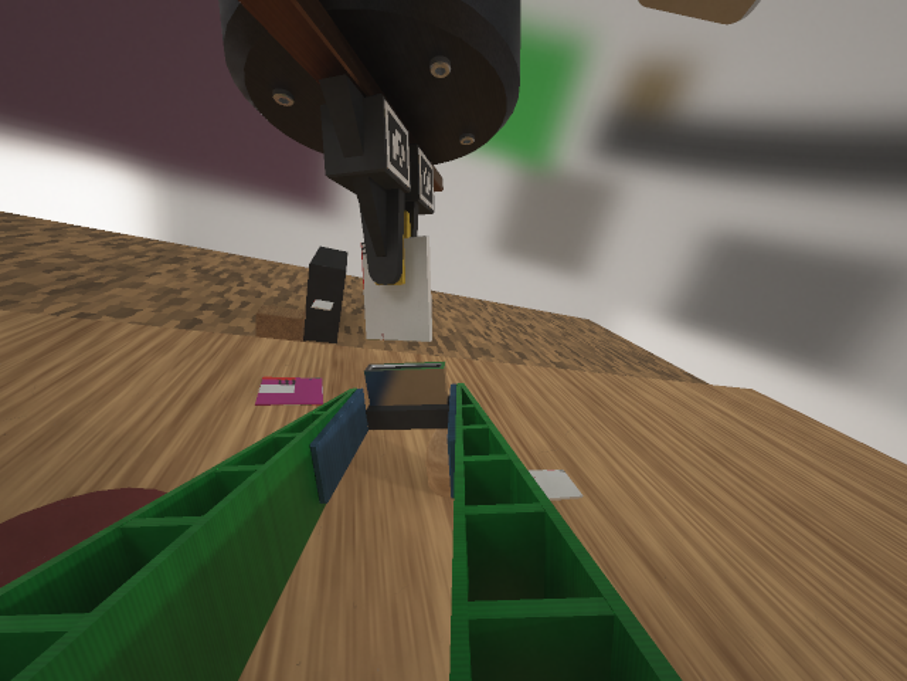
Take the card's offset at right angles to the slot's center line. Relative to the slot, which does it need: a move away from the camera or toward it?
away
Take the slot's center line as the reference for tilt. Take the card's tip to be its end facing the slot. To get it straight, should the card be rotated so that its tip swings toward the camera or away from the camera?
Away from the camera
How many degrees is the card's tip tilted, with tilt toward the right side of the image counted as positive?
-5°
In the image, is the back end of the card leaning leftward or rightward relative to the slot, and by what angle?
Rightward, 5°
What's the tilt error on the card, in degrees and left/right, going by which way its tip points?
5° left
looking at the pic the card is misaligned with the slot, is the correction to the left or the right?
to the right
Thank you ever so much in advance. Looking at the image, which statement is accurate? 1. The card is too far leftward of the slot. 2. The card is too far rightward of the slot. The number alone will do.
1
